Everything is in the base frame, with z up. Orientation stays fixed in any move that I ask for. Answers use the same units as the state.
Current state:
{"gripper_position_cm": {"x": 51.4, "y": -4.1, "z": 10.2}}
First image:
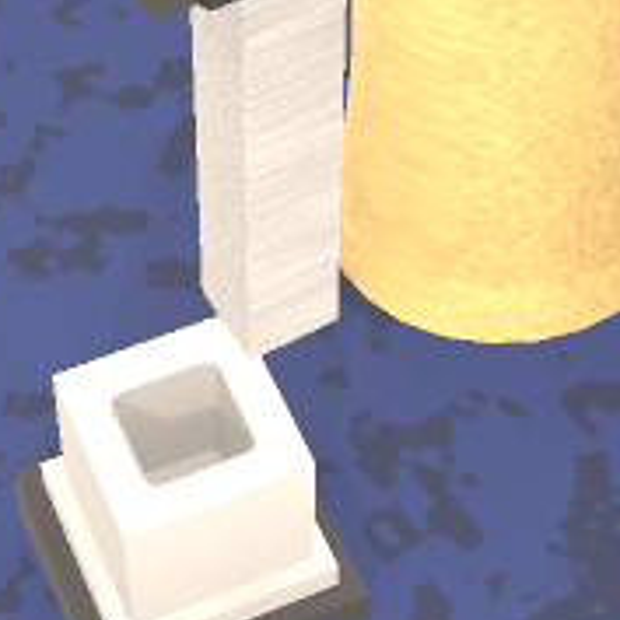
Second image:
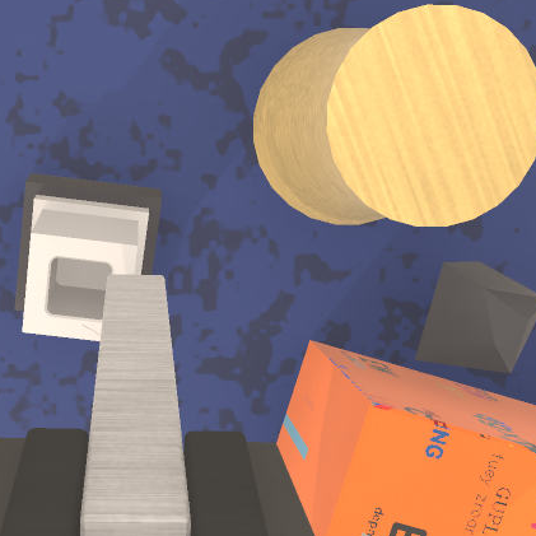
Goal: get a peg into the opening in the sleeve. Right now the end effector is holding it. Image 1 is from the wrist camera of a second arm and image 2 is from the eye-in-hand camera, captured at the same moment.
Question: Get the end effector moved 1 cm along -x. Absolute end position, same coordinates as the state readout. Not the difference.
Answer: {"x": 50.4, "y": -4.1, "z": 10.2}
